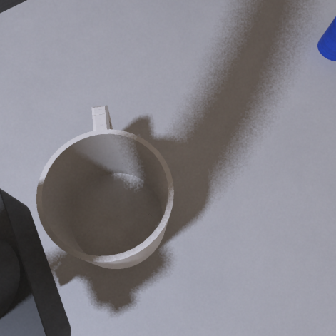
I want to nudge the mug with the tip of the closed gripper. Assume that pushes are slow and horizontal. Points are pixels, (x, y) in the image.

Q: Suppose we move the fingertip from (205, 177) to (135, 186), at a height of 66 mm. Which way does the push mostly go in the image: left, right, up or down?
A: left

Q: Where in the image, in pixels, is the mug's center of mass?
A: (112, 201)

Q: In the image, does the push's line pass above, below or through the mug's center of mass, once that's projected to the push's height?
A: Through it

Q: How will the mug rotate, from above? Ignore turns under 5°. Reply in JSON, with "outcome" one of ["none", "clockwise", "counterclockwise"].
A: {"outcome": "none"}
